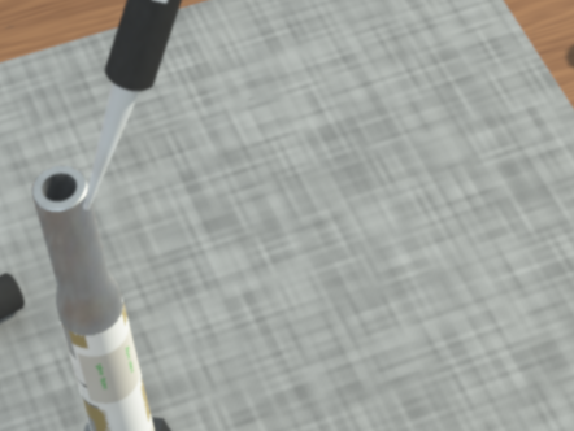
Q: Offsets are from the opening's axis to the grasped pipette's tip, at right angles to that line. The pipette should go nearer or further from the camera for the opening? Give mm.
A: Further, 13 mm.
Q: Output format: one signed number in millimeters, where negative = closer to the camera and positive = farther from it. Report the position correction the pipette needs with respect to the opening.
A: 13
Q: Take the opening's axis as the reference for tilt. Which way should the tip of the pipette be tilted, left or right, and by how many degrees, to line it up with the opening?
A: Right, 27 degrees
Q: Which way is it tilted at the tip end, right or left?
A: left
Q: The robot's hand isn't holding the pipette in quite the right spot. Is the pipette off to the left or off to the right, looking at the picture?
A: It's off to the right.
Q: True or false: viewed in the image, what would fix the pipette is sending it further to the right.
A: False
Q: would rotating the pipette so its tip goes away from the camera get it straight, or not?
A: yes
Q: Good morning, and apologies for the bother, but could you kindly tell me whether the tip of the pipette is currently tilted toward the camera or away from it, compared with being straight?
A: Toward
